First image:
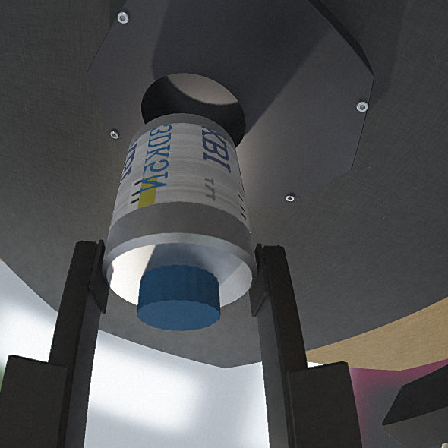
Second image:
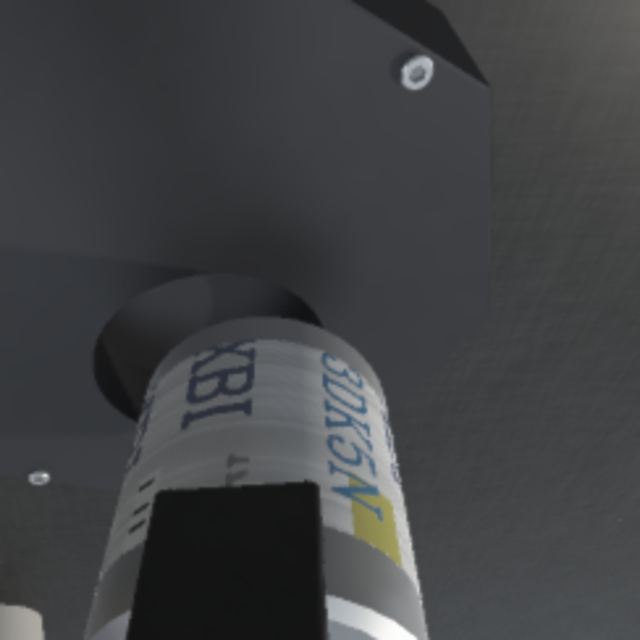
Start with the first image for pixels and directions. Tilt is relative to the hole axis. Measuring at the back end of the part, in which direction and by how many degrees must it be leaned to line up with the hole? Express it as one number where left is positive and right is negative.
+12°
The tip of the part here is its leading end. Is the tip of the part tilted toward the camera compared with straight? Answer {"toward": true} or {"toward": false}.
{"toward": false}
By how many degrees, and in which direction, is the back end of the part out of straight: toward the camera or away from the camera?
13°, toward the camera
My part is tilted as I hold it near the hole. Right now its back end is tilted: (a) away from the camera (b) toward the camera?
b
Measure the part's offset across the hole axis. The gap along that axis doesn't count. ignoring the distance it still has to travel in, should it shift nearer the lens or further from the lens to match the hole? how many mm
nearer the lens, 9.5 mm
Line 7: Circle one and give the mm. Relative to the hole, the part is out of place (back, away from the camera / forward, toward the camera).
Back, away from the camera, 9.5 mm
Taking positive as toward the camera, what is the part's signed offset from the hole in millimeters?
-9.5 mm
